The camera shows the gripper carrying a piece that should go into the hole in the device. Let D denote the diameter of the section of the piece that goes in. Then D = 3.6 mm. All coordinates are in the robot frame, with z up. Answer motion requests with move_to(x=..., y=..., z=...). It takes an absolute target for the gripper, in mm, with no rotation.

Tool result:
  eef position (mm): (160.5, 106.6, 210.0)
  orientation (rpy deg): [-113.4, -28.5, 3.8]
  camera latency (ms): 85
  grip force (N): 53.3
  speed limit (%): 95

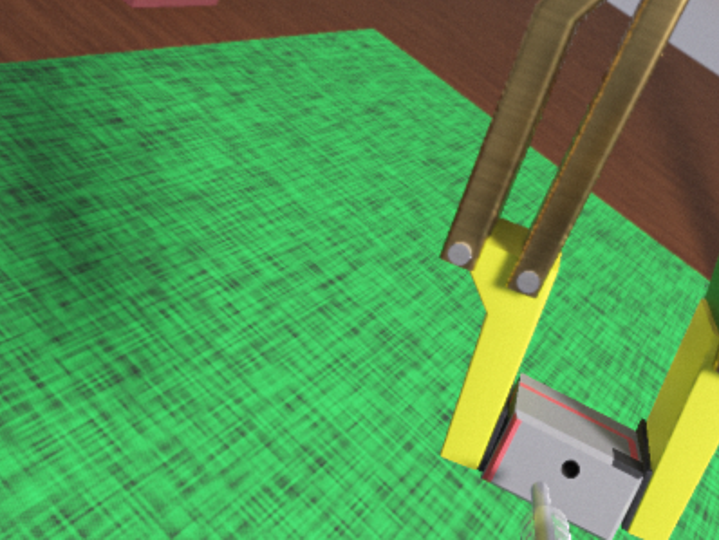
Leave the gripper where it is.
move_to(x=160.5, y=106.6, z=210.0)
